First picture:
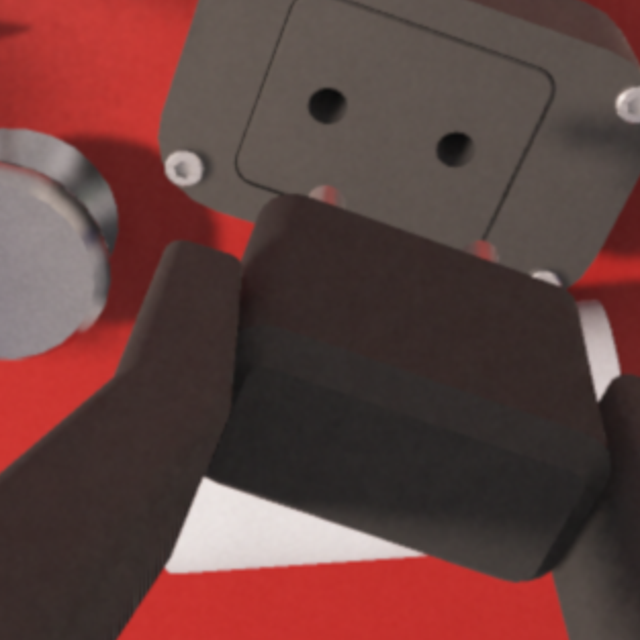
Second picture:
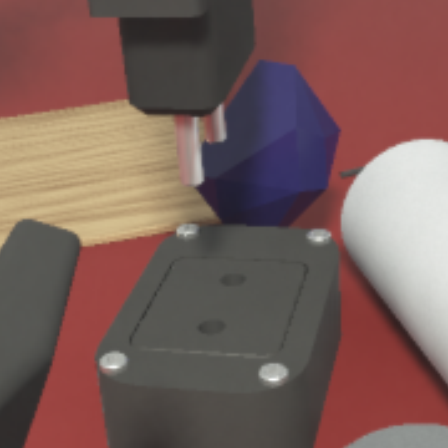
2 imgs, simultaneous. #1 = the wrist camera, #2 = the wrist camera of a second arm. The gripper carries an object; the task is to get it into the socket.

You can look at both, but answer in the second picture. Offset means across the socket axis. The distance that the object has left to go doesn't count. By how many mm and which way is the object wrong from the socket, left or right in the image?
1.2 mm left
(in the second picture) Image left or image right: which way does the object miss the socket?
Image left
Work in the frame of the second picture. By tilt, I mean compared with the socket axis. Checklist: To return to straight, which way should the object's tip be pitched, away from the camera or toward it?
The tip should be pitched 2.7° toward the camera.
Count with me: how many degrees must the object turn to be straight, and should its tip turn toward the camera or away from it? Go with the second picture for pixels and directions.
2.7 degrees, toward the camera.
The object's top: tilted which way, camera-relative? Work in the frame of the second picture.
Toward the camera.
